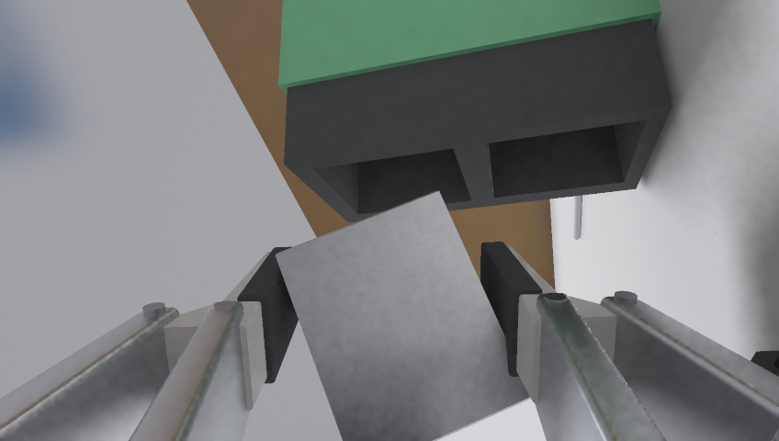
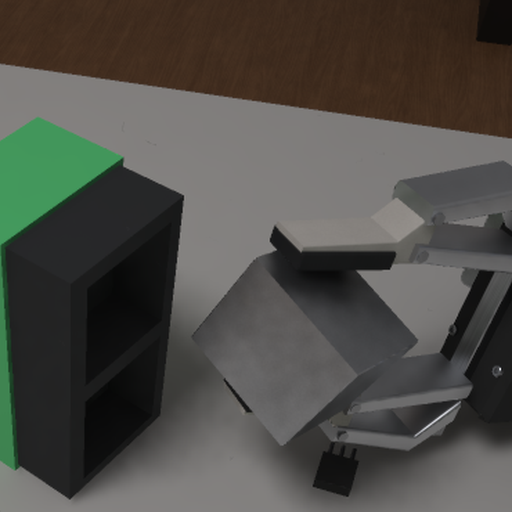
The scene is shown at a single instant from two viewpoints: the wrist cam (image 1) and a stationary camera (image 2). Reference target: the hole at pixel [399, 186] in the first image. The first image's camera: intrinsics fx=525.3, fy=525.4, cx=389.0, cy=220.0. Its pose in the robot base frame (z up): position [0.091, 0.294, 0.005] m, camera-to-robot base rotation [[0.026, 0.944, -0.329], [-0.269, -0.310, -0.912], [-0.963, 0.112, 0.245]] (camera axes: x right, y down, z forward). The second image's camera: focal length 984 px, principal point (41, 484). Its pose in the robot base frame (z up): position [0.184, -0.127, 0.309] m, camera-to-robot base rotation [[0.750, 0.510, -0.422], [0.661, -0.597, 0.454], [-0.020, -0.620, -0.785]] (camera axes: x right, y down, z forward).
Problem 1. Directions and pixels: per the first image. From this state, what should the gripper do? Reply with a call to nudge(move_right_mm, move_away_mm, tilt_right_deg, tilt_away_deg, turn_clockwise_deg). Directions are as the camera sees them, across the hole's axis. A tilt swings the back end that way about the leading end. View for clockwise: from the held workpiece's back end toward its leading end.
nudge(13.2, 37.2, -21, -5, -15)
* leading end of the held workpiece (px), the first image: (361, 239)
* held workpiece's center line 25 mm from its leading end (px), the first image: (393, 317)
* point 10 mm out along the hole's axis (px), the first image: (399, 210)
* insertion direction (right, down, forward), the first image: [-0.03, -0.94, 0.33]
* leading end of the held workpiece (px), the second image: (255, 285)
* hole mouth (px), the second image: (127, 305)
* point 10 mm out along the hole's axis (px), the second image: (148, 316)
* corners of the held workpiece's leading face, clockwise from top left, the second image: (255, 257), (320, 233), (256, 308), (191, 335)
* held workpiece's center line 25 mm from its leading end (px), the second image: (296, 332)
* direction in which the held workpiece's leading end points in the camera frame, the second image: [-0.58, -0.78, 0.22]
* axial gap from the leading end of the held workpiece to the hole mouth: 33 mm
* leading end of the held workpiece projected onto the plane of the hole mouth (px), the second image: (188, 251)
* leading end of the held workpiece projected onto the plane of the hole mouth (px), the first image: (360, 141)
